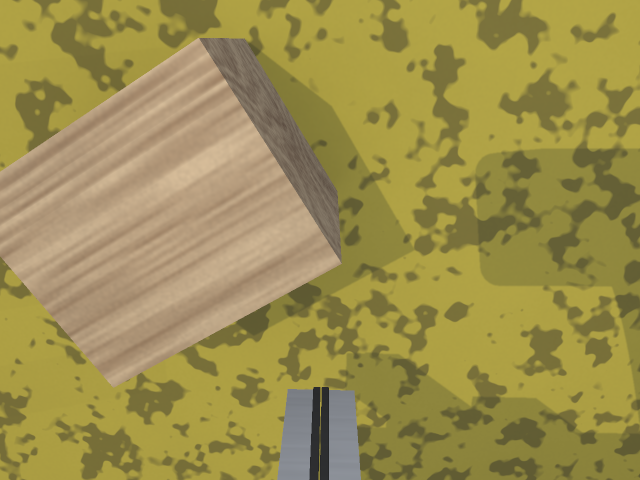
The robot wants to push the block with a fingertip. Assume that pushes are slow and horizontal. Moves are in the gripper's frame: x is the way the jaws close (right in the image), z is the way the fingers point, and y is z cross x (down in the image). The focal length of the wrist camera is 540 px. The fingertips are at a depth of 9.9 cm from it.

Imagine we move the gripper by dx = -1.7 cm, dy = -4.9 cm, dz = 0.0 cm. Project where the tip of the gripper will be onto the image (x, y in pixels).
[215, 139]

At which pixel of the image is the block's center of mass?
[185, 195]

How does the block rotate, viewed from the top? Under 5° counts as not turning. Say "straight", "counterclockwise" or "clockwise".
counterclockwise

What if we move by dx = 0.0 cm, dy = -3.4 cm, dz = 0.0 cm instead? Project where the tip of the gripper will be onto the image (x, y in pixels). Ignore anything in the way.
[324, 234]
